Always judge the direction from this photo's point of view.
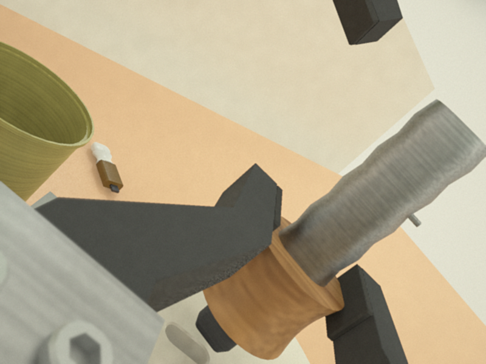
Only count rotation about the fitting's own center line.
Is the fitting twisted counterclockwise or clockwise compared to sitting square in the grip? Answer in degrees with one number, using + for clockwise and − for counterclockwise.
23
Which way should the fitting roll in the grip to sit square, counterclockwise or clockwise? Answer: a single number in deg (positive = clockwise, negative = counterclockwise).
-23
